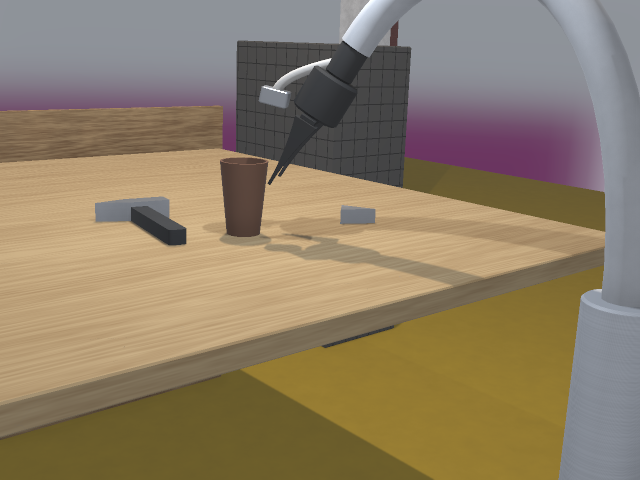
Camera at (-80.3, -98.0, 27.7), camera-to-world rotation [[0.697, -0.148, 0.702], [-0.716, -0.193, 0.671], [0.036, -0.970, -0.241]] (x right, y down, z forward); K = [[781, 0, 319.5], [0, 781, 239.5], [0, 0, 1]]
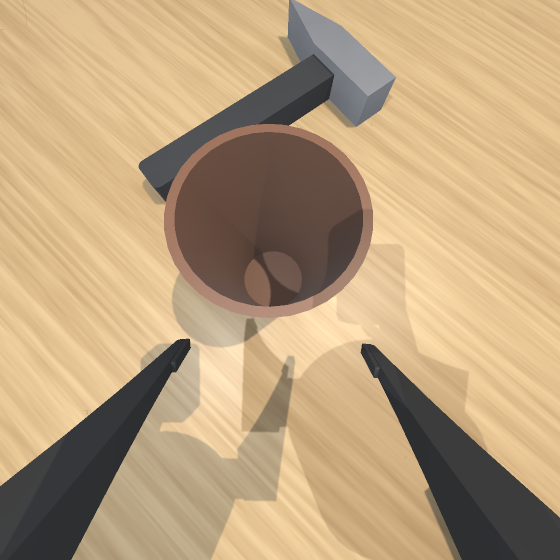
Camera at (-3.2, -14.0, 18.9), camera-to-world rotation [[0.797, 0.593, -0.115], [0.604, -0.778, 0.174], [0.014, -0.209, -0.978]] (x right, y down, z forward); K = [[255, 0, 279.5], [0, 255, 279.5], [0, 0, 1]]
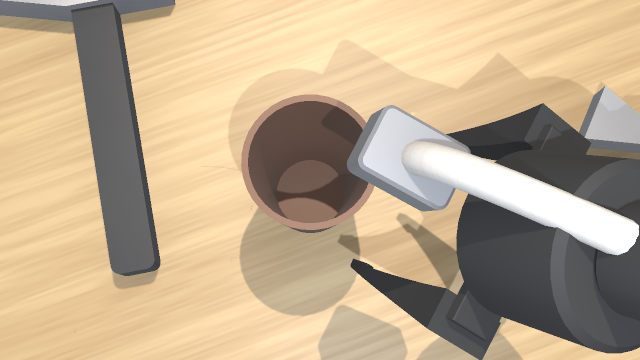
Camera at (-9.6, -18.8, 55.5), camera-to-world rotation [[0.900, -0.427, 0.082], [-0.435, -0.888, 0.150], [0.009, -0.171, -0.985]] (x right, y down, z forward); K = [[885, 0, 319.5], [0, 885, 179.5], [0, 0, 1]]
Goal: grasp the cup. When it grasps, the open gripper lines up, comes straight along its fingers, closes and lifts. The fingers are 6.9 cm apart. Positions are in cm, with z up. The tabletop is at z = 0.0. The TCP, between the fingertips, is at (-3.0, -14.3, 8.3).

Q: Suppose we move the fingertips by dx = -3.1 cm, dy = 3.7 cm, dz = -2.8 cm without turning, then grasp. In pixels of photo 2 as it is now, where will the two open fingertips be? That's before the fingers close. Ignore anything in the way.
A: (209, 251) and (333, 254)

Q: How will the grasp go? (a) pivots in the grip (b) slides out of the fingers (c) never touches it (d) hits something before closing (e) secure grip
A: e

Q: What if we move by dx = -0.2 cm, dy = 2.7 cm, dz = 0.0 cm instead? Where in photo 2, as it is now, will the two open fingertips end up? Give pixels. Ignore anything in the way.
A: (229, 288) and (391, 293)

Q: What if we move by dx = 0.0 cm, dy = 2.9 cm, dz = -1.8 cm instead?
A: (242, 293) and (381, 297)

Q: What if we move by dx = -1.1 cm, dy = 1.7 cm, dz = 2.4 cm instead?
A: (176, 282) and (384, 288)

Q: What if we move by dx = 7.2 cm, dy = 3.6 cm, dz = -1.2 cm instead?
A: (377, 376) and (532, 380)
